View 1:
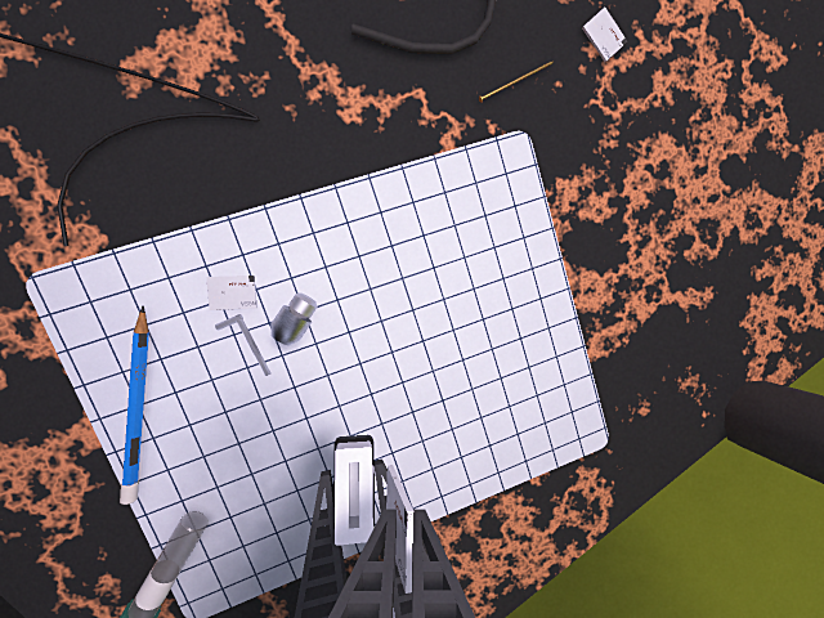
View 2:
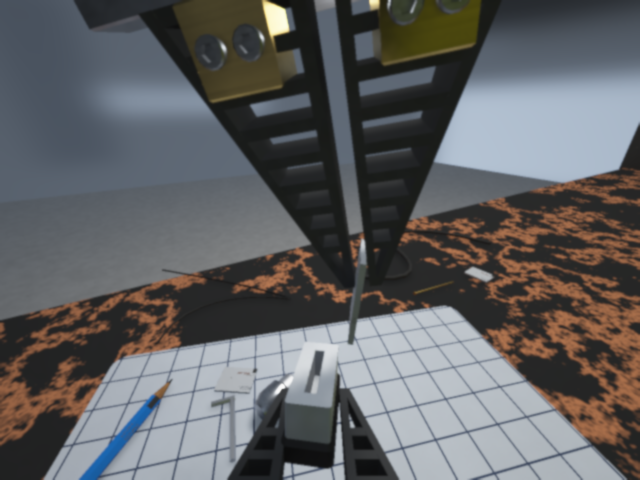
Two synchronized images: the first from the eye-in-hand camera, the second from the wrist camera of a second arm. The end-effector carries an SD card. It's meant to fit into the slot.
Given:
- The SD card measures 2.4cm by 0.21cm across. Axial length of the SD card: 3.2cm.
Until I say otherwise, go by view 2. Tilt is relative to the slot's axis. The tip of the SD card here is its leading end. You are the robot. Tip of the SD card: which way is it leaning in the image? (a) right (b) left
b
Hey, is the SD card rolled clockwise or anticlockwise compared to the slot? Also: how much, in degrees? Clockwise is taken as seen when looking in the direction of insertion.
Clockwise, 1 degree
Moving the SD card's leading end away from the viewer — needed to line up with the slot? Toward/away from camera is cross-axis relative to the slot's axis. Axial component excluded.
No
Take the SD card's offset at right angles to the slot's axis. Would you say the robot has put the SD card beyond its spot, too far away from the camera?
Yes
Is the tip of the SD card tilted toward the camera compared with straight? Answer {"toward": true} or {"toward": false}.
{"toward": false}
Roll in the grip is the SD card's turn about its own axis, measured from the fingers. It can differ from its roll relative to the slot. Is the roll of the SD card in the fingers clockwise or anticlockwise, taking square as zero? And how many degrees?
Clockwise, 1 degree
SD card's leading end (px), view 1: (389, 496)
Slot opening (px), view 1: (354, 494)
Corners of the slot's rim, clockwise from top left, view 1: (348, 462), (358, 462), (359, 527), (348, 528)
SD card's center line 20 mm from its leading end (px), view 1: (400, 527)
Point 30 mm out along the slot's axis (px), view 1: (353, 525)
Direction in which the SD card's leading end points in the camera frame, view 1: [-0.25, 0.00, 0.97]
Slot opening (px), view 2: (315, 368)
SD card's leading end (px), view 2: (351, 324)
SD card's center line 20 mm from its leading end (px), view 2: (358, 280)
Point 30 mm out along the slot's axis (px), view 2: (317, 298)
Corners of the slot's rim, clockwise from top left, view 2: (315, 349), (324, 350), (316, 393), (304, 391)
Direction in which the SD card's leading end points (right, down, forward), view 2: [-0.09, 0.93, 0.35]
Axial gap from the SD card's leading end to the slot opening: 18.3 mm
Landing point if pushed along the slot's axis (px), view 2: (349, 365)
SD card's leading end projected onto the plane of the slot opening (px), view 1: (385, 481)
